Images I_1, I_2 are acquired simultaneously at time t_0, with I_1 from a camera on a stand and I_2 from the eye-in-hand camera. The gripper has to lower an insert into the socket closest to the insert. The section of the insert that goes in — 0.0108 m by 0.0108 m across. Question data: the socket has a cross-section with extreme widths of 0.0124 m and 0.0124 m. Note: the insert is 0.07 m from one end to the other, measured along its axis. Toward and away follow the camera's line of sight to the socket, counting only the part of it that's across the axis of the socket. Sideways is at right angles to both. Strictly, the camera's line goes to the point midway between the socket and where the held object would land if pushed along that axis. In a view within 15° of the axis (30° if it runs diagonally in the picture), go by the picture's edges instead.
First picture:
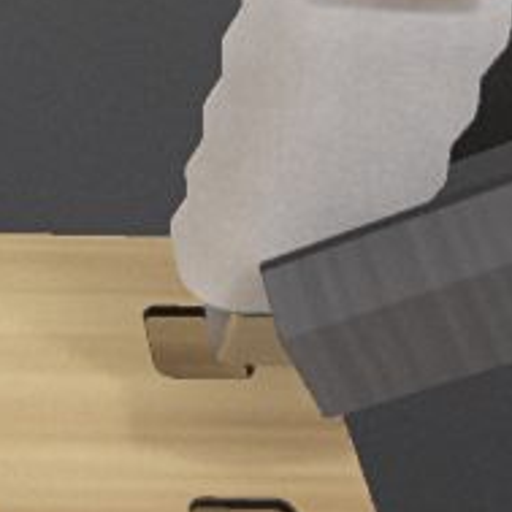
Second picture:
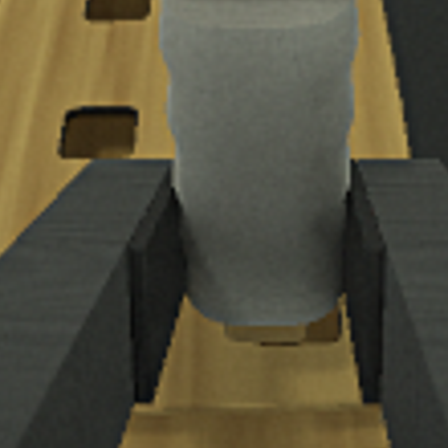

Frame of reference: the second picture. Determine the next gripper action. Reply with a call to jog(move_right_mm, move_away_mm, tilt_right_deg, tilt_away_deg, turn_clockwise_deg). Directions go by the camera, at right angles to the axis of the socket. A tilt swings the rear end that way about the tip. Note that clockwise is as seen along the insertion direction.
jog(3.9, 4.9, 0, 0, -2)
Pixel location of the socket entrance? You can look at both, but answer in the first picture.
[197, 341]
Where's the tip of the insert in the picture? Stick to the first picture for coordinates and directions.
[251, 334]
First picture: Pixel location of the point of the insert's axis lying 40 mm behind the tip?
[341, 85]
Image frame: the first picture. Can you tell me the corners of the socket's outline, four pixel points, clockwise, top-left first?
[142, 306], [234, 308], [255, 378], [158, 376]
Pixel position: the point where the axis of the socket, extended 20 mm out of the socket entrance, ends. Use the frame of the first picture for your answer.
[233, 232]
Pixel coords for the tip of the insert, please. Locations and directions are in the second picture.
[266, 310]
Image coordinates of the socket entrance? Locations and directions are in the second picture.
[294, 307]
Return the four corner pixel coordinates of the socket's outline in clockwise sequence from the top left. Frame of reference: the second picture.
[250, 274], [335, 272], [341, 342], [251, 344]
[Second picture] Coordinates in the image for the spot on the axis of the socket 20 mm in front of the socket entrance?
[295, 212]
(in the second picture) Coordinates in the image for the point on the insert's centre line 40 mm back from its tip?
[261, 79]
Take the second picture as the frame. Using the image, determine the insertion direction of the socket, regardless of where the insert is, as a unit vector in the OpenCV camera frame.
[0.00, 0.74, 0.68]
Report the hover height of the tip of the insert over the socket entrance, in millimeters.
6.0 mm
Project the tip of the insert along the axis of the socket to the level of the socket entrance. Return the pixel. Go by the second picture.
[267, 335]
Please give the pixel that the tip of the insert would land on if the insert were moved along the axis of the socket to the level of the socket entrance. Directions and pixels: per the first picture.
[240, 365]
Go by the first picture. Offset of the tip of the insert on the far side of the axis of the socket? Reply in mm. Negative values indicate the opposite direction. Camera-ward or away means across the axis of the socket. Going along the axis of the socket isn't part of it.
-1.6
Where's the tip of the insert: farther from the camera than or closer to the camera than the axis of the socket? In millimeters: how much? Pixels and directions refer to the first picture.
Closer, 1.6 mm
